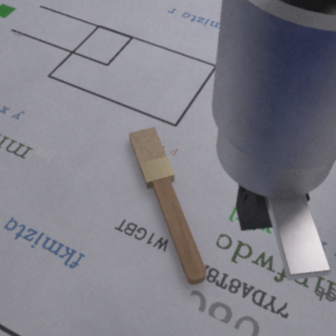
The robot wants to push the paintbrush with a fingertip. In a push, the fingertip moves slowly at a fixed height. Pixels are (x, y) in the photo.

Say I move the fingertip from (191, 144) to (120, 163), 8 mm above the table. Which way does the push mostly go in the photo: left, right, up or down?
left

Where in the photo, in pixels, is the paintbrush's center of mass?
(163, 189)

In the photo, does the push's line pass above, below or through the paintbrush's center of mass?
Above it

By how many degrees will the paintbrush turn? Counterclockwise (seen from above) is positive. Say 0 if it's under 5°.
32
